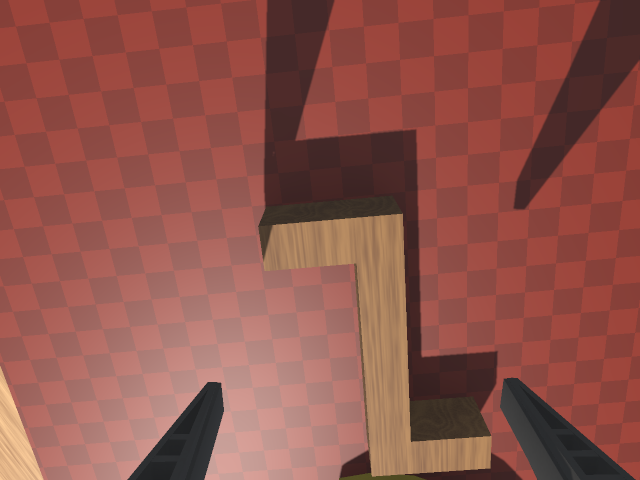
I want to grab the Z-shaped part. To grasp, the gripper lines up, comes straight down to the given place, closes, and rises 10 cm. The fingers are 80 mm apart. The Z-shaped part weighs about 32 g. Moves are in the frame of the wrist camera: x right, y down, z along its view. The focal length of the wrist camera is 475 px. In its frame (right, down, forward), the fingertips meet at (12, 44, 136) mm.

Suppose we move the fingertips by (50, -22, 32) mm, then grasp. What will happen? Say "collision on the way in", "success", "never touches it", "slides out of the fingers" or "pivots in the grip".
collision on the way in

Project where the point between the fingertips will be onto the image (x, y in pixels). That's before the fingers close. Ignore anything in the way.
(495, 301)

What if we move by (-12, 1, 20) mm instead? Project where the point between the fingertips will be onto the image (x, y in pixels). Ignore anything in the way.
(320, 376)
